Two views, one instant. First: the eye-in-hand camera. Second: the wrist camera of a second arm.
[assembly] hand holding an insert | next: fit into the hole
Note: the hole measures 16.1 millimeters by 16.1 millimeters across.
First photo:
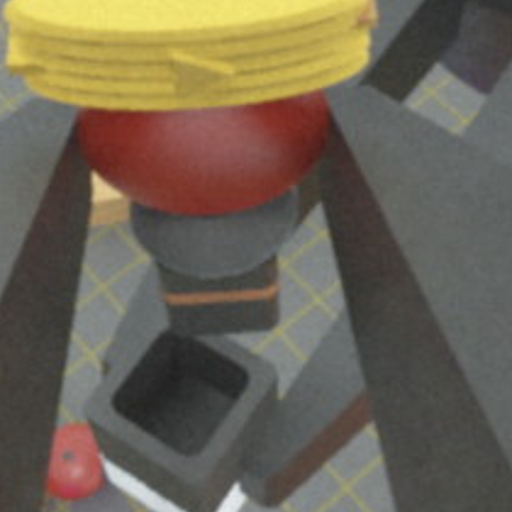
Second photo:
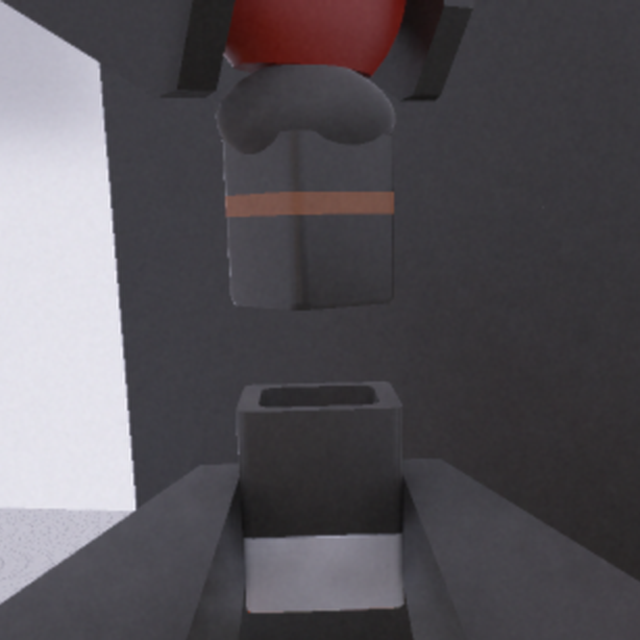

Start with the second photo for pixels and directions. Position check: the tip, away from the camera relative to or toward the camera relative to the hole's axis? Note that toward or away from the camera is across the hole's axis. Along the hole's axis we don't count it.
toward
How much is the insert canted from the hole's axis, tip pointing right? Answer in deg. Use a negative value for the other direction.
0
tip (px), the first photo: [223, 287]
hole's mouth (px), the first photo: [180, 389]
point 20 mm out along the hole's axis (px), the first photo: [167, 327]
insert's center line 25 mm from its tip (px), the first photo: [211, 188]
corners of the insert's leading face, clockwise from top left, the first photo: [170, 246], [271, 239], [278, 331], [171, 337]
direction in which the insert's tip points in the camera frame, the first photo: [0.04, 0.59, 0.80]
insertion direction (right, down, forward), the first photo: [0.04, 0.59, 0.80]
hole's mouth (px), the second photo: [318, 395]
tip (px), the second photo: [312, 303]
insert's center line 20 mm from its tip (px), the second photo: [306, 128]
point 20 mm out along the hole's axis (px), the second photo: [313, 245]
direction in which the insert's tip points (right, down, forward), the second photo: [0.02, 0.96, 0.28]
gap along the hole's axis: 13 mm
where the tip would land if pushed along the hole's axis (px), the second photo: [315, 411]
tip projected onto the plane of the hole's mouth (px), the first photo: [228, 330]
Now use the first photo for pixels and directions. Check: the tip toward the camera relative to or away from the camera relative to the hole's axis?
away
